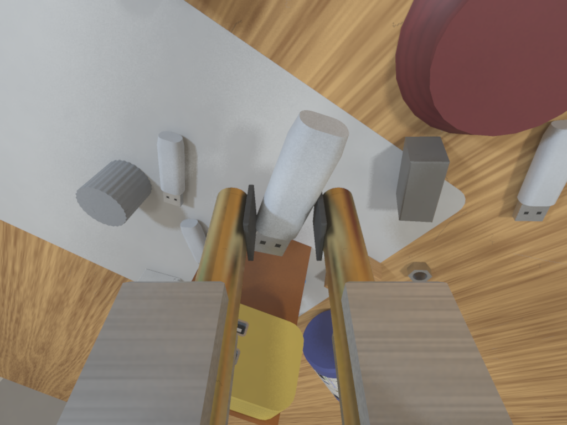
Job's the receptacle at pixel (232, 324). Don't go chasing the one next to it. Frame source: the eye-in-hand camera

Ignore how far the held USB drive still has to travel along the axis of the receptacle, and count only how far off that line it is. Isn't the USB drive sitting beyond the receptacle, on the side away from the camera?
Yes
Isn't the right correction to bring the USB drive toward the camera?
Yes
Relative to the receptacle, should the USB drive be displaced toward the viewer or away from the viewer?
Toward the viewer
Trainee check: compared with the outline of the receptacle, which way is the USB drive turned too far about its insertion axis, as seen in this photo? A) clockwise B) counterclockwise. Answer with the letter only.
B
